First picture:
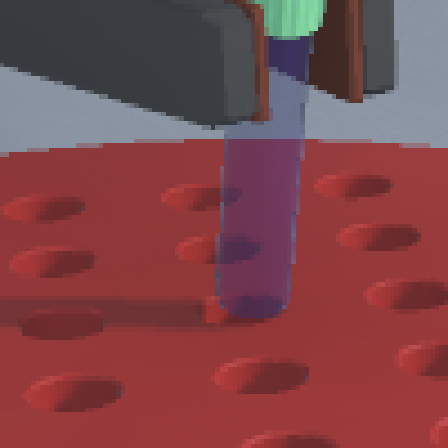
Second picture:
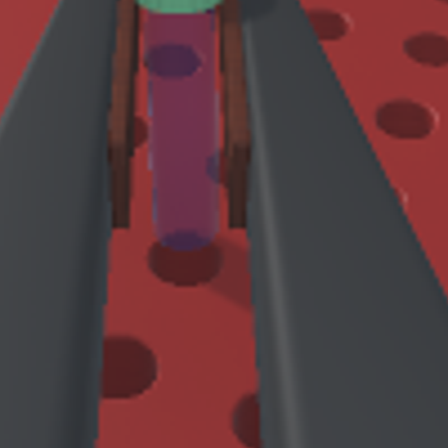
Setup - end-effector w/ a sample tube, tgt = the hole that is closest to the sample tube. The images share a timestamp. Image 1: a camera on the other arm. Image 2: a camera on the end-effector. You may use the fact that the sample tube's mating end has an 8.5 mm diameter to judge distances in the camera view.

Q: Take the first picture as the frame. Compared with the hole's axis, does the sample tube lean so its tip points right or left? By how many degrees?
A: Left, 7 degrees
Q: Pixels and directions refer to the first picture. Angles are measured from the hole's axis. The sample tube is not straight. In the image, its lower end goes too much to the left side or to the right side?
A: left
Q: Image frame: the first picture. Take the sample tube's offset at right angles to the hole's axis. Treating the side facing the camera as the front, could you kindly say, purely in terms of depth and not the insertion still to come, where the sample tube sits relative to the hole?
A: In front of it
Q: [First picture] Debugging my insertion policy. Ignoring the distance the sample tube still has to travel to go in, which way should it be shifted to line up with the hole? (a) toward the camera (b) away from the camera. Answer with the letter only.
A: b
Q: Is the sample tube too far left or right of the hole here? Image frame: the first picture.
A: right
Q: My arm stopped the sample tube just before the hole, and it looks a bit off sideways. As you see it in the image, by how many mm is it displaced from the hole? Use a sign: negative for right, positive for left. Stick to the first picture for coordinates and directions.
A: -1 mm
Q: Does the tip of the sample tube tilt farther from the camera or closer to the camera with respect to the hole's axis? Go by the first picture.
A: Farther
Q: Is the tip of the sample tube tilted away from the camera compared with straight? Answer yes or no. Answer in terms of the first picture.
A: yes
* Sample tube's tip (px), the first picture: [251, 301]
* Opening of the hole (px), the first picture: [239, 308]
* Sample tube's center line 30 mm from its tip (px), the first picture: [269, 60]
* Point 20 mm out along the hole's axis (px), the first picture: [228, 142]
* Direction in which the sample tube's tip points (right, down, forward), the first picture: [-0.15, 0.81, 0.56]
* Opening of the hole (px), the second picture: [185, 258]
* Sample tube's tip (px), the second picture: [185, 233]
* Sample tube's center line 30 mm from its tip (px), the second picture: [180, 34]
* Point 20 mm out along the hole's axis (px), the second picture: [186, 149]
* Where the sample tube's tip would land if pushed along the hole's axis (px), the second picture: [185, 242]
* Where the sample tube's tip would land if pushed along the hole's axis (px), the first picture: [252, 315]
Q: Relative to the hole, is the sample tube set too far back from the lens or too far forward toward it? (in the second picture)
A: Too far back from the lens, 3 mm.
